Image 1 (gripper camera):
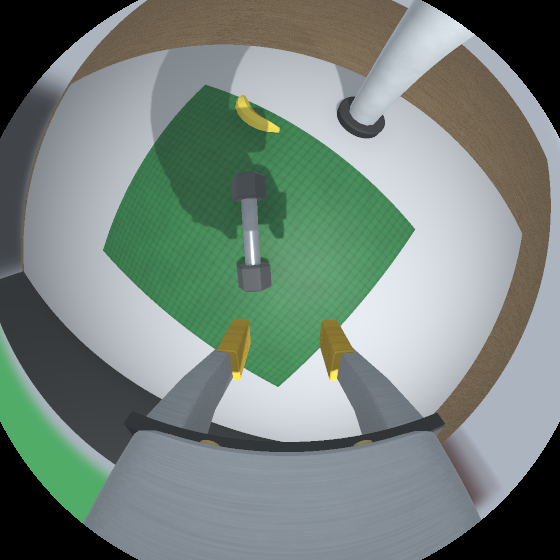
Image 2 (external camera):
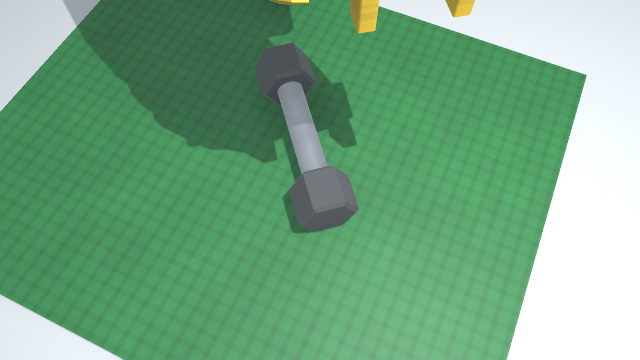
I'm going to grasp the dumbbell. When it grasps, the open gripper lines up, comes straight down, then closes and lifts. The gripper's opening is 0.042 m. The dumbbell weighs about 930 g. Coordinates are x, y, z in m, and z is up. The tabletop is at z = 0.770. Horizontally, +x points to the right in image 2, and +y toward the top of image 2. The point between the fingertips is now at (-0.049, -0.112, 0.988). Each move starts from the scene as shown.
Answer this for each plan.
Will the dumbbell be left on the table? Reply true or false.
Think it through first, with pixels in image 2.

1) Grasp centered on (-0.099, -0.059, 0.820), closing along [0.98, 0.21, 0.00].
Open fingertips: (294, 115) and (341, 107)
Their height above the table: 0.050 m
Way in: clear.
Between the pads: nothing. They close 0.015 m short of it.
Answer: true

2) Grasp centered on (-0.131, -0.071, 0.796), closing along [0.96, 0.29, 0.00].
Open fingertips: (259, 142) and (304, 131)
Their height above the table: 0.026 m
Way in: a finger hits the dumbbell at (302, 119).
Answer: true

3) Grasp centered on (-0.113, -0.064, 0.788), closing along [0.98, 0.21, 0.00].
Open fingertips: (280, 139) and (324, 131)
Their height above the table: 0.018 m
Way in: clear.
The fingers overlap it by 0.017 m from their tips.
Width at the pads: 0.024 m
Once gripped, the pads press on it head-on.
Weight: about 930 g
Center of mass: (303, 132), 0.001 m horizontally from the middle of where it's gripped
The pads can hold that.
Answer: false

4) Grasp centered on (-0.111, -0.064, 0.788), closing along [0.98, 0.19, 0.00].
Open fingertips: (282, 139) and (326, 131)
Their height above the table: 0.018 m
Way in: clear.
The fingers overlap it by 0.017 m from their tips.
Width at the pads: 0.024 m
Once gripped, the pads press on it about 5° from head-on.
Weight: about 930 g
Center of mass: (303, 132), 0.001 m horizontally from the middle of where it's gripped
The pads can hold that.
Answer: false

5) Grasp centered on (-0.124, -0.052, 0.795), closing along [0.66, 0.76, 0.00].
Open fingertips: (275, 135) and (305, 106)
Their height above the table: 0.025 m
Way in: a finger hits the dumbbell at (299, 95).
Answer: true
